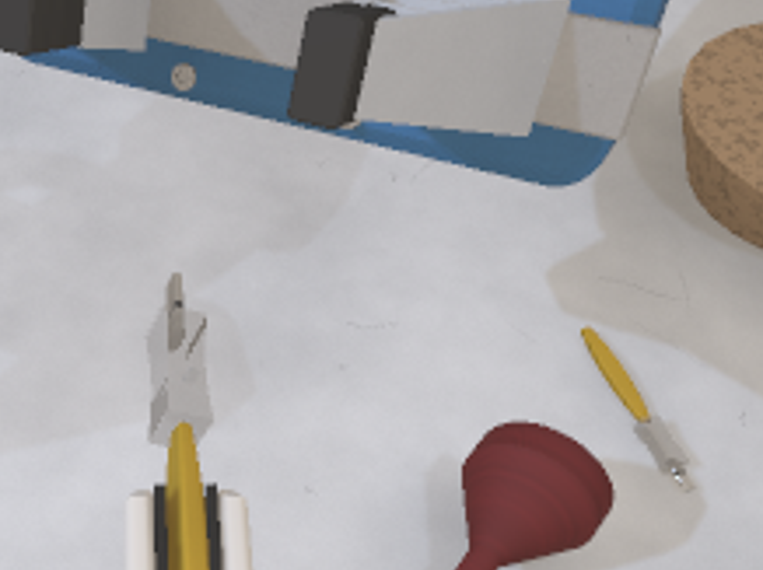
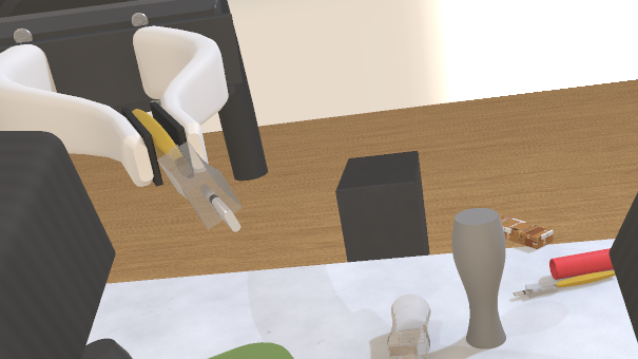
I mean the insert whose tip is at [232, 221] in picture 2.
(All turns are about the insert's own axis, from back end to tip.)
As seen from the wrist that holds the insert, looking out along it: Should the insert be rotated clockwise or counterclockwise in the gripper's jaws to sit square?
Counterclockwise
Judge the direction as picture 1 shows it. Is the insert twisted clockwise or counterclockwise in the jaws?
Clockwise
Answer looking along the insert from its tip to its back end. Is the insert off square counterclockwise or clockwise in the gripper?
Counterclockwise
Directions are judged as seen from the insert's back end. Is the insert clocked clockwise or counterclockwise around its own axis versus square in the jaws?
Clockwise
